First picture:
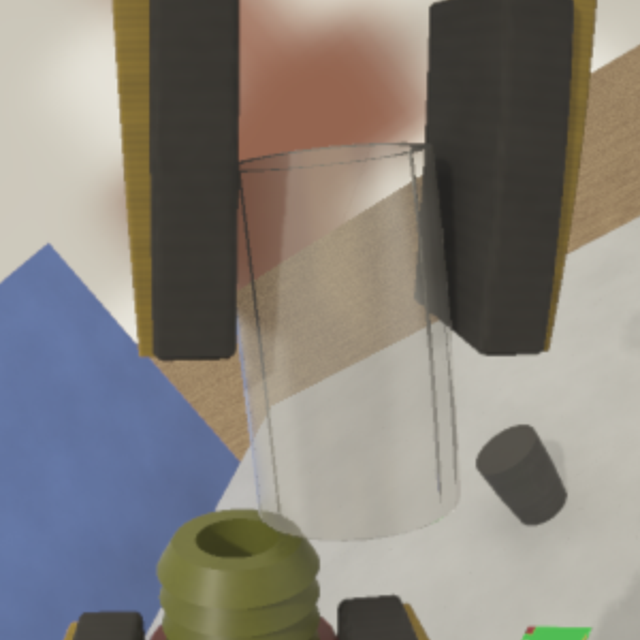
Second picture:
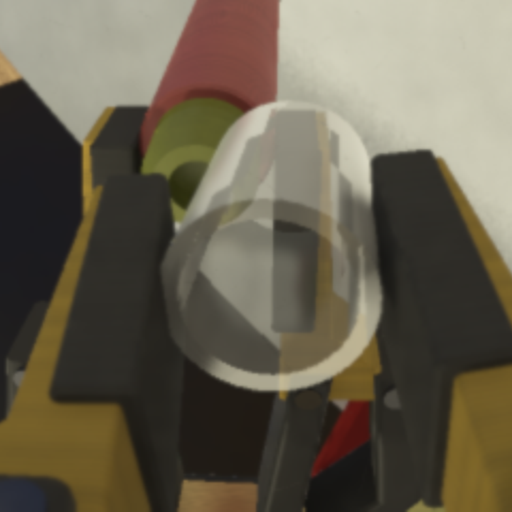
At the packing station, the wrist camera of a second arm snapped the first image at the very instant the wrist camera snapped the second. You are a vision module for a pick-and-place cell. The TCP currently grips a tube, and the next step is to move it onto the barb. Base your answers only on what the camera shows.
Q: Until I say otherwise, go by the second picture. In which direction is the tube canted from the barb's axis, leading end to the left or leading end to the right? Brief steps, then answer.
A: Leading end at (291, 175)
30 mm back along its center line: (272, 276)
If it were straight, that would be at (292, 306)
The difference has a component of 23.6 px to the left
At about 9.94 px/mm, that's 23.6 / 9.94 = 2.4 mm
Its back end leans asin(2.4 / 30) = 5° that way, so its leading end points to the right
Answer: right
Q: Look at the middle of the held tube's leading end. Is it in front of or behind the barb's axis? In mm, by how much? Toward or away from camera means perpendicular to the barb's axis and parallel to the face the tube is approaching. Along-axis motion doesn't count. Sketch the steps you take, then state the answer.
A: The second picture: leading end at (291, 175), barb at (197, 187)
The first picture: leading end at (359, 502), barb at (236, 537)
Let g be the gap along the axis, d the offset away from the second picture's camera, and s the offset to the right in the second picture
s ≈ 12.6 mm
In the second picture it looks -4.3 mm out along the axis: 0.48 g + 0.87 d - 0.1 s = -4.3
In the first picture it looks 2.8 mm out along the axis: 0.88 g - 0.47 d - 0.04 s = 2.8
Solving: g = 1.5 mm, d = -4.3 mm
Answer: 4.3 mm in front
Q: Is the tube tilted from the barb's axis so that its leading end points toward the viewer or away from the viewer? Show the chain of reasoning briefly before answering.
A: If it were straight, the tube would be seen about 27° from end-on
It's seen about 20° from end-on
Its back end leans 27 - 20 = 7° toward the viewer, so its leading end points away from the viewer
Answer: away
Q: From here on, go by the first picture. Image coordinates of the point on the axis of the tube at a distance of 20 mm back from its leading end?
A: (342, 310)
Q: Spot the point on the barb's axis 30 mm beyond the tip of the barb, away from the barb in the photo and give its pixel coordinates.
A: (220, 235)
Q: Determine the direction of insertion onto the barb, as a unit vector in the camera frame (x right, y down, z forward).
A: [0.06, 0.94, 0.33]
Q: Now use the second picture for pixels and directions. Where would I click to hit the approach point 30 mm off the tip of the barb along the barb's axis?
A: (168, 316)
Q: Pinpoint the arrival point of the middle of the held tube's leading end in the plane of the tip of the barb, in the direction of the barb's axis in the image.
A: (291, 170)
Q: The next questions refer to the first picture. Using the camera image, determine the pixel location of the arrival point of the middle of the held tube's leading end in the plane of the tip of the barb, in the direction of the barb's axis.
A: (359, 516)
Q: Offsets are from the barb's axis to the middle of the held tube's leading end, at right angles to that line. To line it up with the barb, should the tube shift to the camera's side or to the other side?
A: the camera's side
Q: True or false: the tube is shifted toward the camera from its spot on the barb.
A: False
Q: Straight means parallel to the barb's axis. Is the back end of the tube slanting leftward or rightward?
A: It slants leftward.
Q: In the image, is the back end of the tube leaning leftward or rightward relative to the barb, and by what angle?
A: Leftward, 4°
